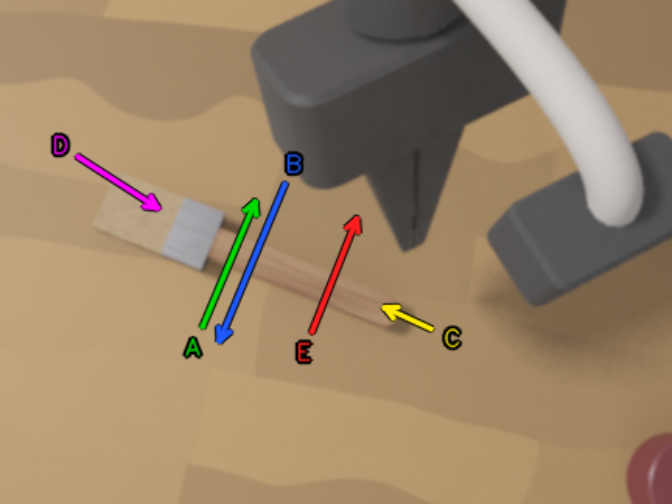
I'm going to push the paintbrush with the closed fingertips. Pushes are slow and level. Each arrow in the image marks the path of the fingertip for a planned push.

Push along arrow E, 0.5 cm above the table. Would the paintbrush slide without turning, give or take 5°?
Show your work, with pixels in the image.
The push goes from [311, 332] to [356, 218].
In the image, it goes mostly up.
The center of mass is at [224, 248].
The push's line passes right of the center of mass.
Pushing up, right of the center of mass, turns it counterclockwise.
Answer: No.
